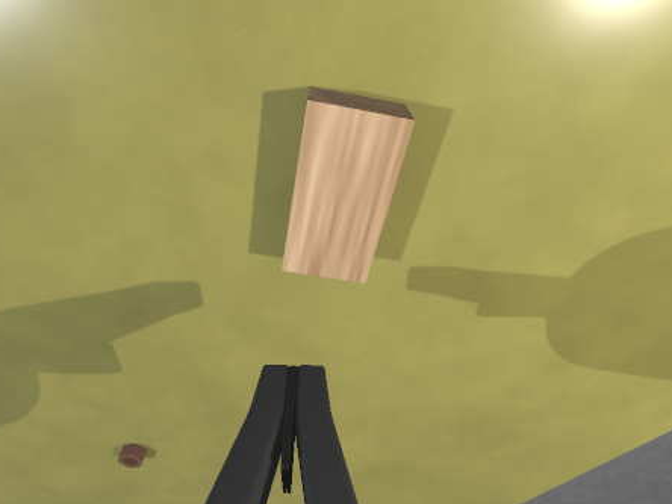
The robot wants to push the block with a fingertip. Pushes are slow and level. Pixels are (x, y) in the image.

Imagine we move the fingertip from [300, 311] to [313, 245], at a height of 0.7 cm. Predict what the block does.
It slides along with almost no turn.
